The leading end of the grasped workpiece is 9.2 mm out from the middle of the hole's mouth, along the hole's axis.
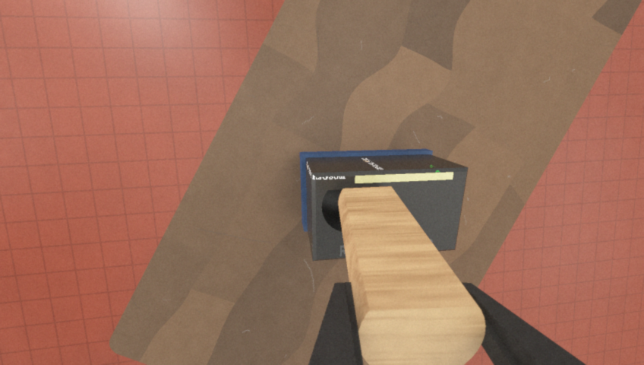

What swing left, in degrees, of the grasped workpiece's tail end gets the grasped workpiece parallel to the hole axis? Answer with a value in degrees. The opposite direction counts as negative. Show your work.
Leading end at [367, 202]
50 mm back along its center line: [390, 261]
If it were straight, that would be at [409, 254]
The difference has a component of 18.1 px left
At about 2.78 px/mm, that's 18.1 / 2.78 = 6.5 mm
Its tail end leans asin(6.5 / 50) = 7° that way, so its leading end points right
=> -7

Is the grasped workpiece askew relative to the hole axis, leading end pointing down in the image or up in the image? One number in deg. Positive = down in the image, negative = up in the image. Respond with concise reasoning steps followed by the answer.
Leading end at [367, 202]
50 mm back along its center line: [390, 261]
If it were straight, that would be at [409, 254]
The difference has a component of 6.4 px down in the image
At about 2.57 px/mm, that's 6.4 / 2.57 = 2.5 mm
Its tail end leans asin(2.5 / 50) = 3° that way, so its leading end points up in the image
=> -3

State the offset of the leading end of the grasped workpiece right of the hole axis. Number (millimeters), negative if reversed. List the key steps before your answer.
Leading end at [367, 202], hole at [350, 205]
Gap along the axis ≈ 9.2 mm
Pushed straight in, it lands at [362, 196]
Its miss has a component of 11.1 px right
Scale that way ≈ 1.74 px/mm
Offset = 11.1 / 1.74 = 6.4 mm
=> 6.4

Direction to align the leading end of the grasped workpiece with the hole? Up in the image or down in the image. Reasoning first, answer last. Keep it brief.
Leading end at [367, 202], hole at [350, 205]
Gap along the axis ≈ 9.2 mm
Pushed straight in, it lands at [362, 196]
Its miss has a component of 8.5 px up in the image
Scale that way ≈ 1.68 px/mm
Offset = 8.5 / 1.68 = 5.1 mm
=> Down
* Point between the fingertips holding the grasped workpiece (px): [400, 288]
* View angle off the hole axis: 25 deg
